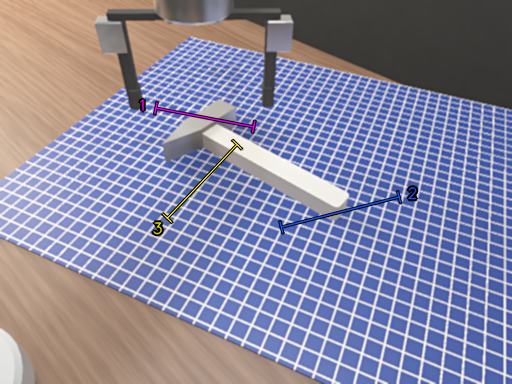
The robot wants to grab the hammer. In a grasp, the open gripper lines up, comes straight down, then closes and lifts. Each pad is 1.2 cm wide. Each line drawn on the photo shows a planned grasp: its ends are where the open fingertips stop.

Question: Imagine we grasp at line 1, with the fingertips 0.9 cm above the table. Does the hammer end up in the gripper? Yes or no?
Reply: Yes
